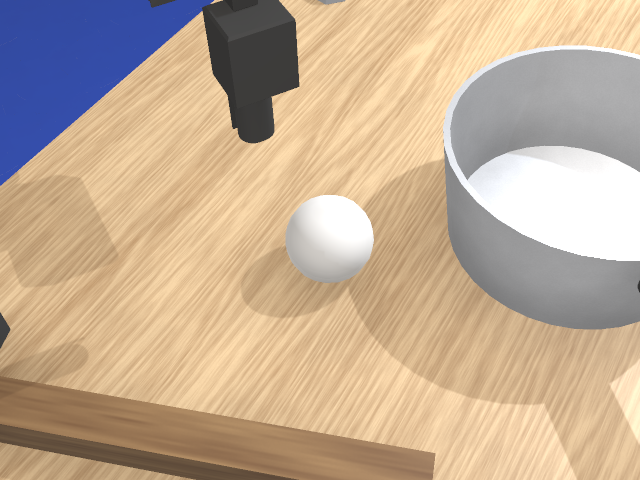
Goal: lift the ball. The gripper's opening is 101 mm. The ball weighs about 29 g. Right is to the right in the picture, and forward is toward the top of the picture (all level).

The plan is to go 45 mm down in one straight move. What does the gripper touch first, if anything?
Nothing
